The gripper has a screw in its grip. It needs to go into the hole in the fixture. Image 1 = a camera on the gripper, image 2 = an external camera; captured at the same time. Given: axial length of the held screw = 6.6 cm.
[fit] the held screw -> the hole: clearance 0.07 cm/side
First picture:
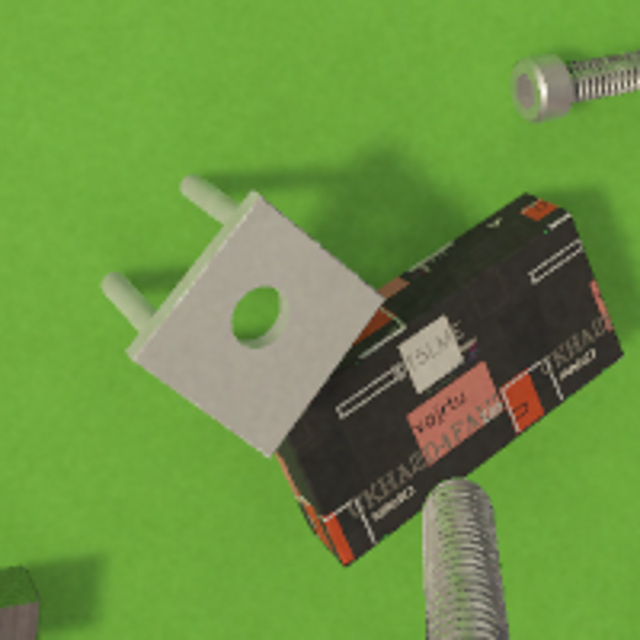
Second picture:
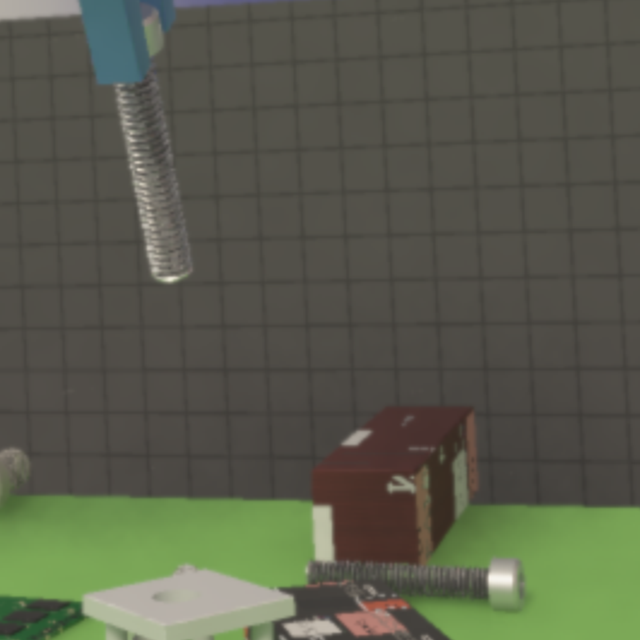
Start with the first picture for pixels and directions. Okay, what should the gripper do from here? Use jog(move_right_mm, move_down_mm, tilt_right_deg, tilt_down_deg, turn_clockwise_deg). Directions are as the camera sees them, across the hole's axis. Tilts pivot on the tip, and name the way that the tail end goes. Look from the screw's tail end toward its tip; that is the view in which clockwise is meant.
jog(0.5, -2.9, 27, 1, 0)
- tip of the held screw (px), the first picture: (457, 511)
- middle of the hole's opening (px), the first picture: (260, 317)
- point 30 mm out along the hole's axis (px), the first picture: (326, 374)
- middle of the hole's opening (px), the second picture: (176, 596)
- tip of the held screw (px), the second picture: (172, 271)
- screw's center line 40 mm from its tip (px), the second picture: (142, 118)
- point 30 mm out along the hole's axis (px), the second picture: (170, 466)
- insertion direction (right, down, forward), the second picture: [0.05, 1.00, -0.02]
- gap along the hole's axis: 75.2 mm
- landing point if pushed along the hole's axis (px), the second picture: (188, 596)
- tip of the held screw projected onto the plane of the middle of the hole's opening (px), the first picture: (258, 333)
